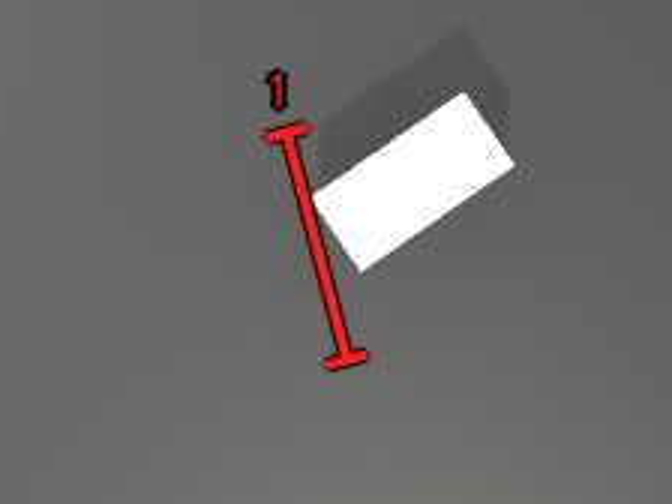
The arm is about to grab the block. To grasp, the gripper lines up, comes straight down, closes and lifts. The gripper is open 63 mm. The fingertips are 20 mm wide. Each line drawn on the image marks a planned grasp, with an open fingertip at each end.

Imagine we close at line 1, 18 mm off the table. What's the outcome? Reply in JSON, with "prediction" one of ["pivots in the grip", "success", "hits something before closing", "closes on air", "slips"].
{"prediction": "slips"}
